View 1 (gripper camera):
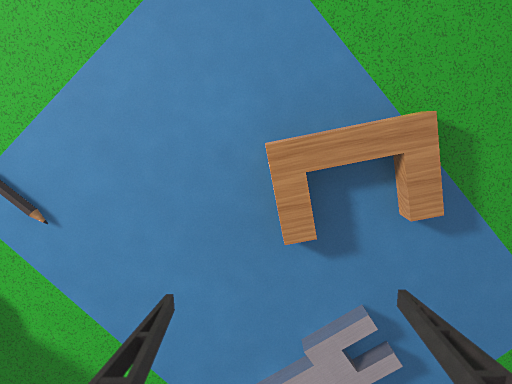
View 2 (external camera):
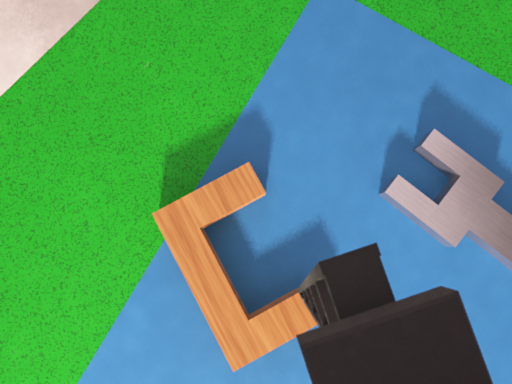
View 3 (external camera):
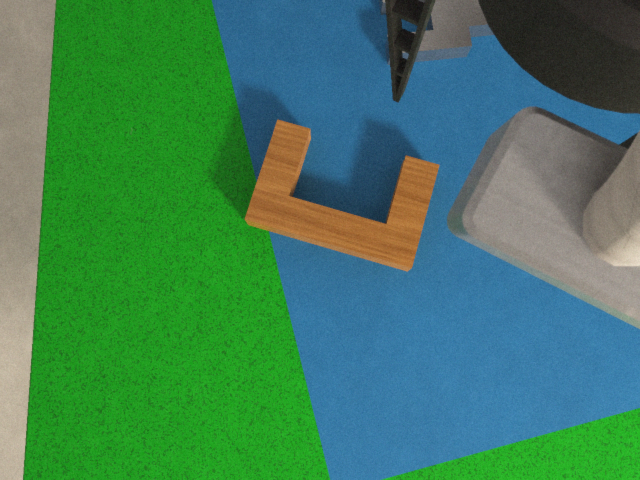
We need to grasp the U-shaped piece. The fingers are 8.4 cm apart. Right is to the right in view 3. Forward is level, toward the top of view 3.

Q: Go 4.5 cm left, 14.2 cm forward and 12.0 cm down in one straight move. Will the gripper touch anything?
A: Yes.
